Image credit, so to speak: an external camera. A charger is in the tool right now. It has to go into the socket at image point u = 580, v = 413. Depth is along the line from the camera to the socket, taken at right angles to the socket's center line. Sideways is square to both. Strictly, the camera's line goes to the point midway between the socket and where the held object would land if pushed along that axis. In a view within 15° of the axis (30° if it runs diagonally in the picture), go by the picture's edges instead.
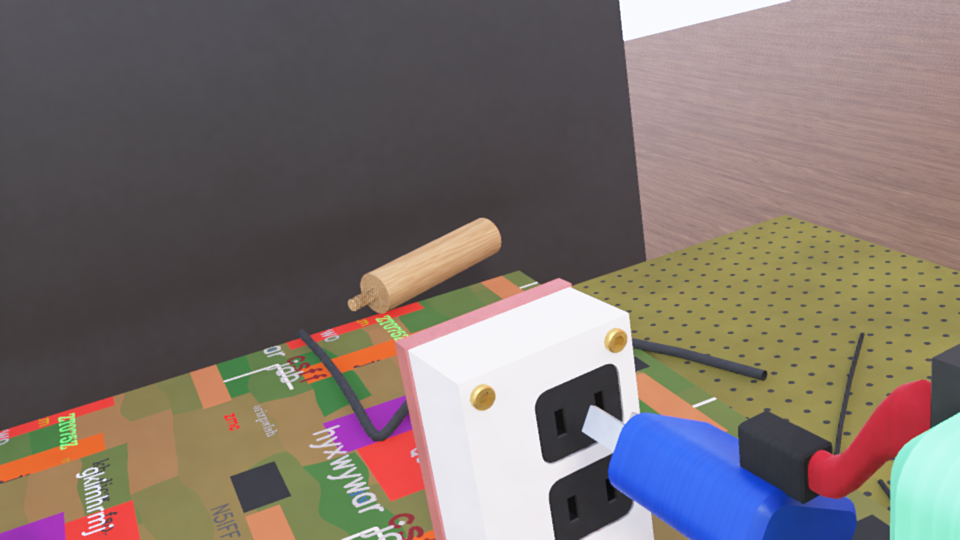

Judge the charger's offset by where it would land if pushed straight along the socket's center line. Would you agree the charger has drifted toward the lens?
Yes

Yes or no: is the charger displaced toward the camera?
Yes

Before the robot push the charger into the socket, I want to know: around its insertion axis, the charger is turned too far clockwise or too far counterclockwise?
Too far clockwise

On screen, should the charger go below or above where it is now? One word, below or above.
below

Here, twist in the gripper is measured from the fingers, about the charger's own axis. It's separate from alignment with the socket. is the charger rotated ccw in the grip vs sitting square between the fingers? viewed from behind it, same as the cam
no

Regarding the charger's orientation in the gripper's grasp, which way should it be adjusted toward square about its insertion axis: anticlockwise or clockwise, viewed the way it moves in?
Anticlockwise

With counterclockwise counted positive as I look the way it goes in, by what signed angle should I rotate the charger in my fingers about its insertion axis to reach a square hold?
29.8°
